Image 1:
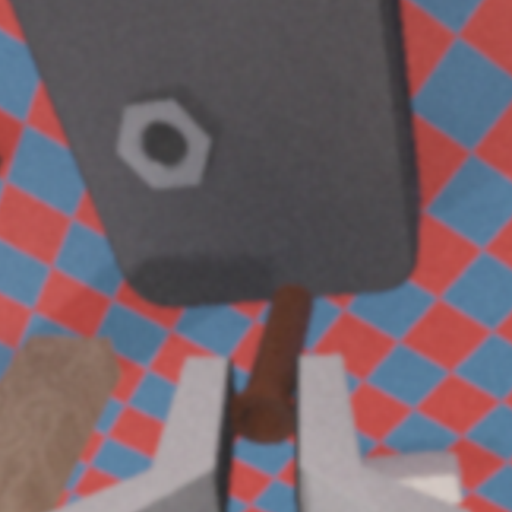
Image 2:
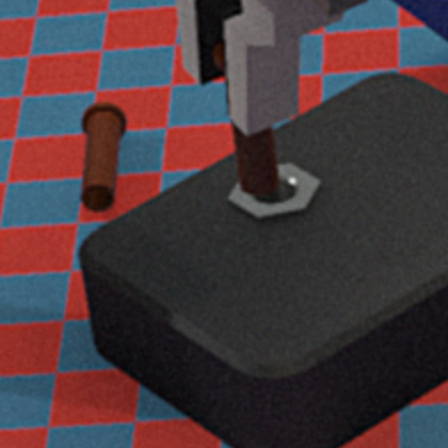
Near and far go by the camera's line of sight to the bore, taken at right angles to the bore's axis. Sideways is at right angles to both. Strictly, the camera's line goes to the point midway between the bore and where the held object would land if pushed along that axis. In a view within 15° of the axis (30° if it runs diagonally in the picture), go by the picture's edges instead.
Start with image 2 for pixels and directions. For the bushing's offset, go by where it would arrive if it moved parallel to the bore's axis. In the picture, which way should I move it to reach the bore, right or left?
right

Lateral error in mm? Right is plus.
-2.9 mm

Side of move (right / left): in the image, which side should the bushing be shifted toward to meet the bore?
Right

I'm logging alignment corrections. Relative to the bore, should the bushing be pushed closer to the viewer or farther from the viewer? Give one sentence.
It should be pushed farther from the viewer.

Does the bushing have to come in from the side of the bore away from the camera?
No
